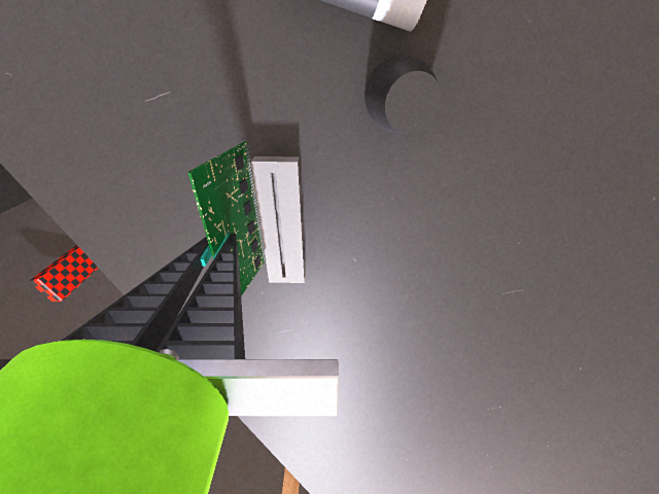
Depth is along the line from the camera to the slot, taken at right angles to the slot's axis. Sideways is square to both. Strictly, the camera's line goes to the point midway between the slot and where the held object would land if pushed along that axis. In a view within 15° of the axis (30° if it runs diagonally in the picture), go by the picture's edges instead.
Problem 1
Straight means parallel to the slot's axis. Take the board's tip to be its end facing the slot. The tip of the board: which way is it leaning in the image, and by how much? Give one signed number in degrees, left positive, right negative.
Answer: -11°
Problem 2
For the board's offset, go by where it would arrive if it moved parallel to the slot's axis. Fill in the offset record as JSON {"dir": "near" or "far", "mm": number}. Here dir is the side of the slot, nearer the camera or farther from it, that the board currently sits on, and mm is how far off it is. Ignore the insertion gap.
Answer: {"dir": "near", "mm": 13.7}
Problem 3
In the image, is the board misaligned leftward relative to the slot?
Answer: Yes
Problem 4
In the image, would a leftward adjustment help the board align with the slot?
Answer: No
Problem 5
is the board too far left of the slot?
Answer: yes
